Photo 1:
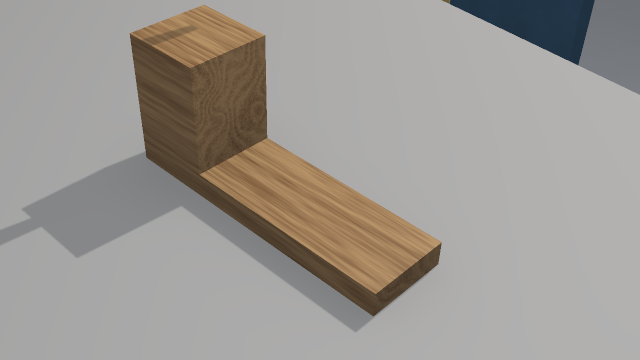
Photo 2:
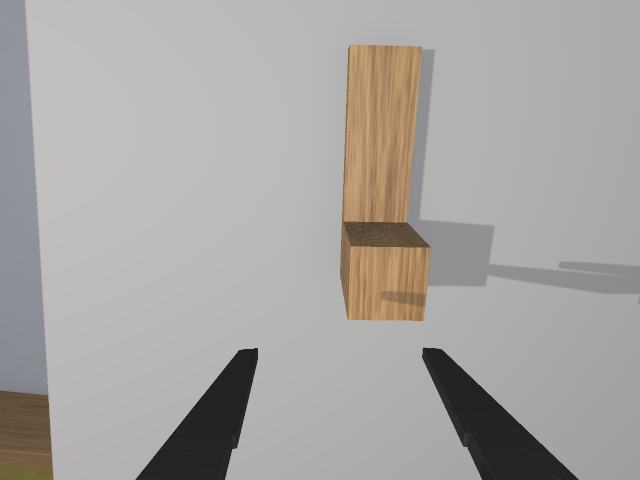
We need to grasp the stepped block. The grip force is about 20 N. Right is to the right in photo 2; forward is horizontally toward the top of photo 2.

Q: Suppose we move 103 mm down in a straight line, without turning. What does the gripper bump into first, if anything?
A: The stepped block
